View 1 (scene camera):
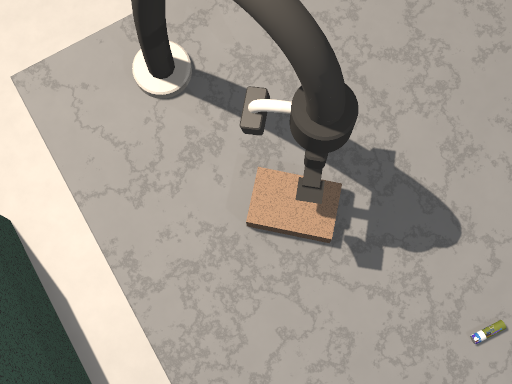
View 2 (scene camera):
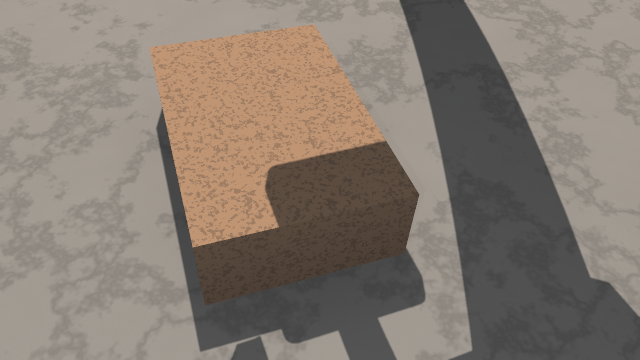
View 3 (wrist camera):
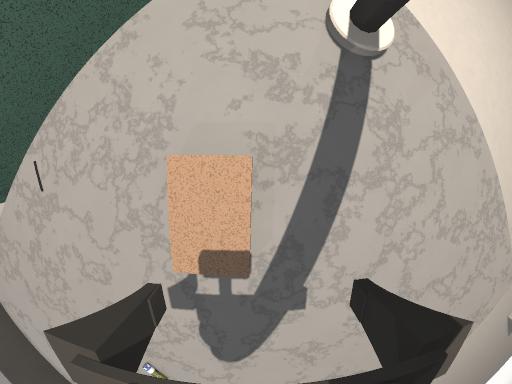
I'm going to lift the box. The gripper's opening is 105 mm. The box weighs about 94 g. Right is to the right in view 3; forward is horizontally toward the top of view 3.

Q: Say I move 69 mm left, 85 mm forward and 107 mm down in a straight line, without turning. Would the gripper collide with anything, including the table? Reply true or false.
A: false
